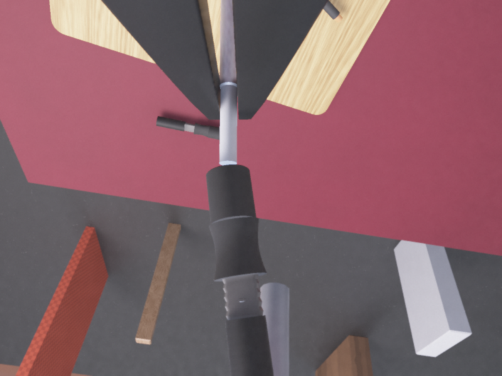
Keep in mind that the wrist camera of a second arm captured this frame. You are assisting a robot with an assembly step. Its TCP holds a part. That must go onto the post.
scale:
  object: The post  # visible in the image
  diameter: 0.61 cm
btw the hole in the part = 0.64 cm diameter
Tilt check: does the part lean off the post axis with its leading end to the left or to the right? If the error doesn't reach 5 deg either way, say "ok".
Left

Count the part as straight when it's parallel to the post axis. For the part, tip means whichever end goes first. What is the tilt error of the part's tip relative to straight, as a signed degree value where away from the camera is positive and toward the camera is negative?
+8°

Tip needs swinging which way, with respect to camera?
Toward the camera.

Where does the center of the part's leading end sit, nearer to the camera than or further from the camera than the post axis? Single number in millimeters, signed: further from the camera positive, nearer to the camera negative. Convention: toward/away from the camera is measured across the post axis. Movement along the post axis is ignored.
0.0

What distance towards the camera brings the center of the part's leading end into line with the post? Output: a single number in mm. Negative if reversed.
0.0

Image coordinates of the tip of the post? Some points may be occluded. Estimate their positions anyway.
[228, 163]

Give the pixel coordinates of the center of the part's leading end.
[227, 173]

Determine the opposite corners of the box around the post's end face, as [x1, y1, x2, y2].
[219, 160, 236, 165]

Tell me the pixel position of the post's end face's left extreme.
[219, 163]

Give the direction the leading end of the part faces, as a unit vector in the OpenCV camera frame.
[-0.13, -0.93, 0.34]

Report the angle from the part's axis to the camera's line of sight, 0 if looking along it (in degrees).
67 deg

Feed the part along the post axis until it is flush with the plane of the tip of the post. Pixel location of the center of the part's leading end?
[228, 163]
